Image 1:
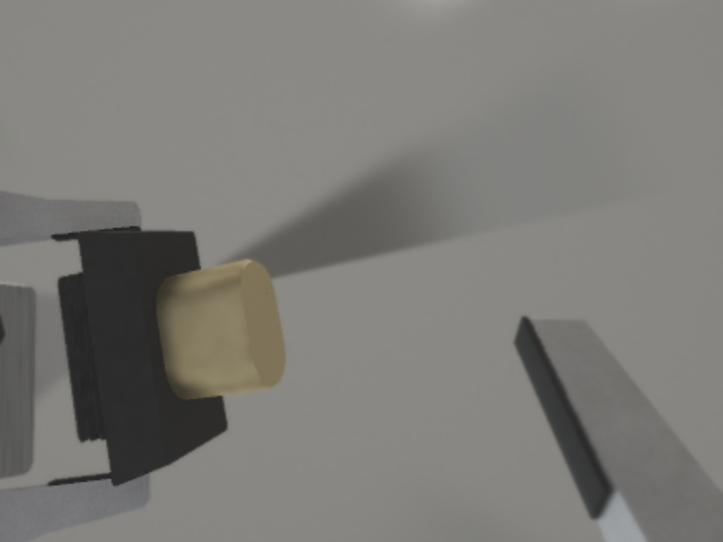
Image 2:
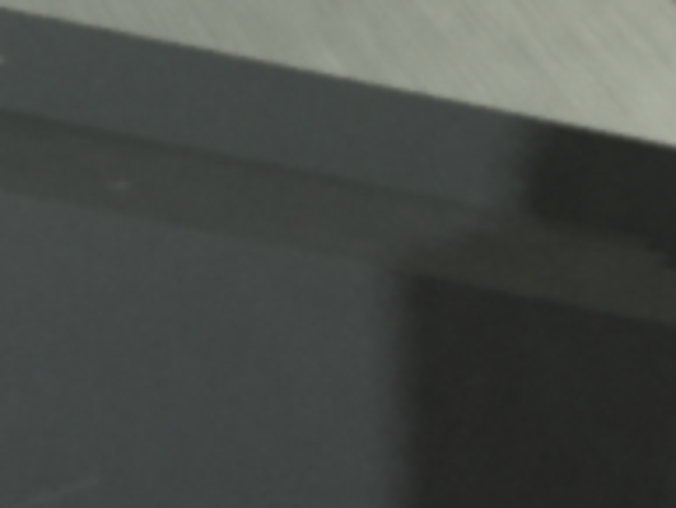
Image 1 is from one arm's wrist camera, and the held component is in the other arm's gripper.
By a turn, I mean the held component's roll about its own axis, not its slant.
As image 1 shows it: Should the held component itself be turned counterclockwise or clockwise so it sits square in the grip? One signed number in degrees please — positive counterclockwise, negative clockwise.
-10.3
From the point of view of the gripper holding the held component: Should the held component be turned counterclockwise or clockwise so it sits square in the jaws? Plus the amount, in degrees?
Counterclockwise, 10.3 degrees
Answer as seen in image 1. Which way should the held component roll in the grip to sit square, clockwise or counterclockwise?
Clockwise
